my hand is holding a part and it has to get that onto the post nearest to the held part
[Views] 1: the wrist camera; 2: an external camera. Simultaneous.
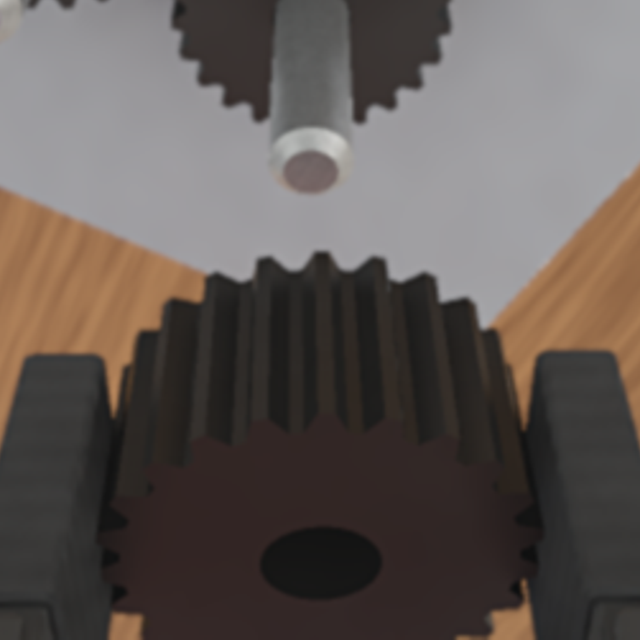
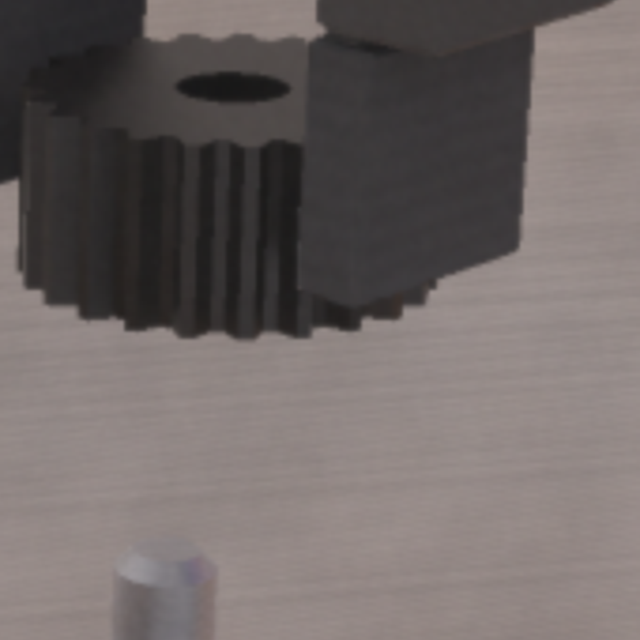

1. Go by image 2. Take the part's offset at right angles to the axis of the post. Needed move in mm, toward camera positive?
7.1 mm

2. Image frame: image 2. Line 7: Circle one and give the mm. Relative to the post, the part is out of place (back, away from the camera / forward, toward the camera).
Back, away from the camera, 7.1 mm

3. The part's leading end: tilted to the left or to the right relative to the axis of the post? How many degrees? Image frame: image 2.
1 degree right

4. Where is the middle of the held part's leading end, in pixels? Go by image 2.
x=226, y=274

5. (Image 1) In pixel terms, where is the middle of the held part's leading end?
x=317, y=396

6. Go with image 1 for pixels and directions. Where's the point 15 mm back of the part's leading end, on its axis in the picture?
x=319, y=515

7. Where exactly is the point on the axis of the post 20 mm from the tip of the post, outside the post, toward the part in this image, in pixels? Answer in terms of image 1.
x=310, y=284

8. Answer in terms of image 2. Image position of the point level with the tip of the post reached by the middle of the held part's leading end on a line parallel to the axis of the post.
x=214, y=526

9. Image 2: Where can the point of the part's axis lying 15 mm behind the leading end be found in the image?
x=231, y=136

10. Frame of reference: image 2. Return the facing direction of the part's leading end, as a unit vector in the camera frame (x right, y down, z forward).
[0.01, 0.94, 0.34]

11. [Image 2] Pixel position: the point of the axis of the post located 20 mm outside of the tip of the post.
x=174, y=371

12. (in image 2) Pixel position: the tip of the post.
x=166, y=549

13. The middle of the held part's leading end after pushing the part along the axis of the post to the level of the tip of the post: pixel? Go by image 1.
x=316, y=222

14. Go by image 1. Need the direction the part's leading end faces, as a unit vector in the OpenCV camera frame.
[-0.03, -0.54, 0.84]

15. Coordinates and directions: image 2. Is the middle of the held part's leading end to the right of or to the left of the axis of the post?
Right

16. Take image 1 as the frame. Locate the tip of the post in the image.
x=310, y=172
